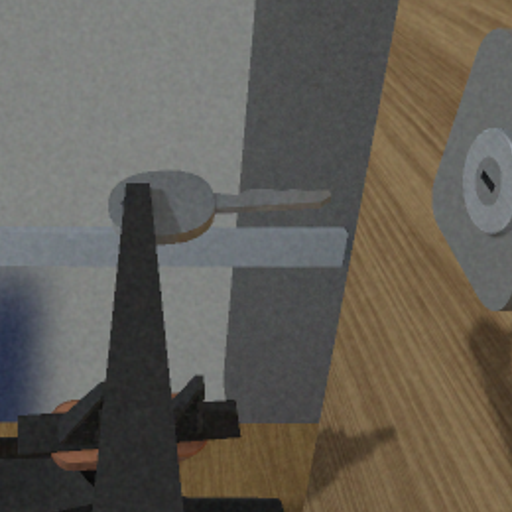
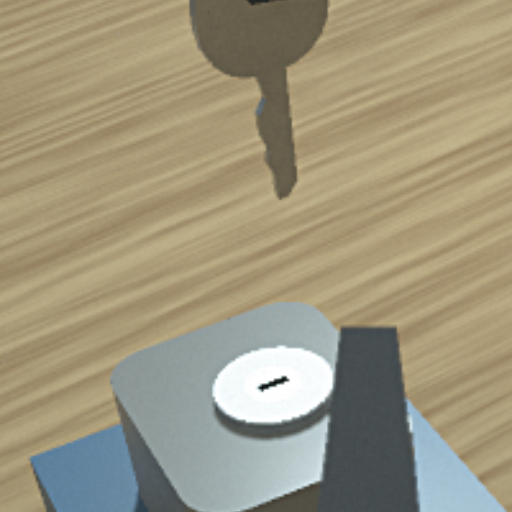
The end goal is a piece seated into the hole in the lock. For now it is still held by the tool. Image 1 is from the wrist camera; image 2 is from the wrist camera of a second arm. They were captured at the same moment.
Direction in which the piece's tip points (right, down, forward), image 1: [1.00, -0.06, -0.05]
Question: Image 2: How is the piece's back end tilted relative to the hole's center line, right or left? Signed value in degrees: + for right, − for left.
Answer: 1
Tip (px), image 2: (282, 195)
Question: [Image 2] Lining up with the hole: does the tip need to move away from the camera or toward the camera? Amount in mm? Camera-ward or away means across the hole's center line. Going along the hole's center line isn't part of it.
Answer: Toward, 4.8 mm
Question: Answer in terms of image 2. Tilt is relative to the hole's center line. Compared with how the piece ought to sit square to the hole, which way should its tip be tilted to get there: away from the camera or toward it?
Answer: Toward it
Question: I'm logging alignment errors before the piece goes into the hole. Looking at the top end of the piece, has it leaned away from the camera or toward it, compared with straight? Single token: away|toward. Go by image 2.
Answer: toward
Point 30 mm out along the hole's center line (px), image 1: (370, 181)
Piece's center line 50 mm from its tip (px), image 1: (125, 207)
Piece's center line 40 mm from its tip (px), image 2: (260, 10)
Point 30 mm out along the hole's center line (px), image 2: (253, 267)
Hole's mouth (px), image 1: (487, 181)
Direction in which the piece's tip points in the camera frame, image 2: [0.05, 0.69, 0.72]
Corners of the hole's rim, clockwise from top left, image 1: (483, 169), (495, 185), (492, 193), (480, 177)
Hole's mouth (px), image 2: (273, 383)
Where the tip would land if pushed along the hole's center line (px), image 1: (506, 196)
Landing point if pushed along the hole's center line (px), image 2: (306, 365)
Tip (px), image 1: (329, 196)
